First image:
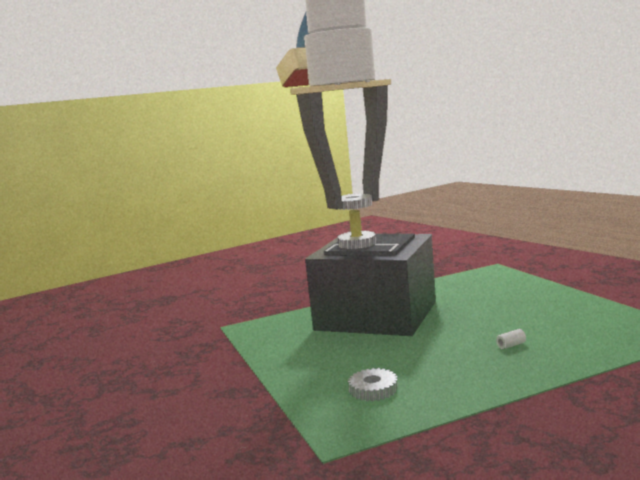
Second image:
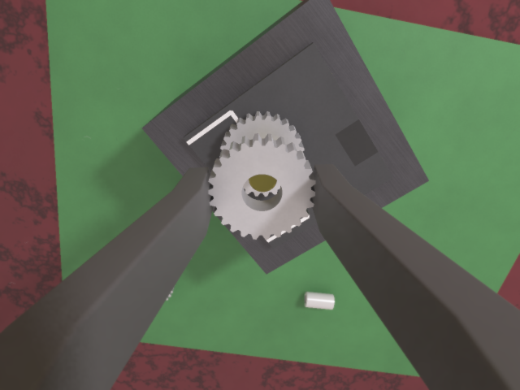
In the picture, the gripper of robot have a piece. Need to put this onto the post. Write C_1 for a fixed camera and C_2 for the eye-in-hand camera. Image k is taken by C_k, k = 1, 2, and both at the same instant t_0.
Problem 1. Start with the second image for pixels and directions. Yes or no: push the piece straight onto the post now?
Yes. It's lined up and straight, so slide it straight on.
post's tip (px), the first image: [354, 210]
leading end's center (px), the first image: [353, 206]
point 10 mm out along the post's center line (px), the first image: [353, 200]
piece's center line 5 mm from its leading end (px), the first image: [352, 201]
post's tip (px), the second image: [262, 179]
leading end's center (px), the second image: [261, 183]
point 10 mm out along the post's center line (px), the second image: [263, 190]
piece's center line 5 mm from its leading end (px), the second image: [261, 188]
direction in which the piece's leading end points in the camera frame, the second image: [-0.01, -0.42, 0.91]
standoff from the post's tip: 4 mm
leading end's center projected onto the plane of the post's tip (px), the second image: [261, 178]
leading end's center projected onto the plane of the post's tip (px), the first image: [353, 210]
